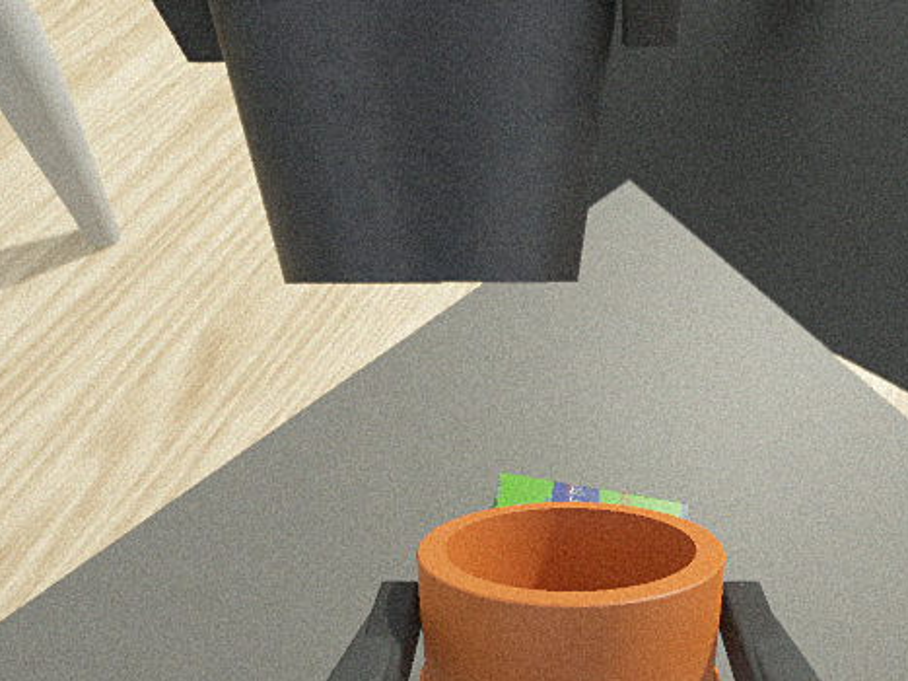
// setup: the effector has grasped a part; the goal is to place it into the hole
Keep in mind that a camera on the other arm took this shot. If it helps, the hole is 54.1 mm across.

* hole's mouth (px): (569, 543)
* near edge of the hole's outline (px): (581, 591)
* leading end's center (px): (435, 283)
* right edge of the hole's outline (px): (693, 540)
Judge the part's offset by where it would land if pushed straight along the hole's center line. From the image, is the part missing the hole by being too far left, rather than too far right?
Yes
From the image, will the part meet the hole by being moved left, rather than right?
No
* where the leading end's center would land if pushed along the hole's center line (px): (451, 559)
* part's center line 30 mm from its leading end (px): (423, 81)
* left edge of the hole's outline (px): (444, 545)
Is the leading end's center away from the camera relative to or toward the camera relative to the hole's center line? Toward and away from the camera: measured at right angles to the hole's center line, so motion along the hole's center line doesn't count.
toward
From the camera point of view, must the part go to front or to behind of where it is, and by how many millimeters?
To behind, 8.5 mm
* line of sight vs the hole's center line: 71 degrees
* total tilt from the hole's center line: 0 degrees
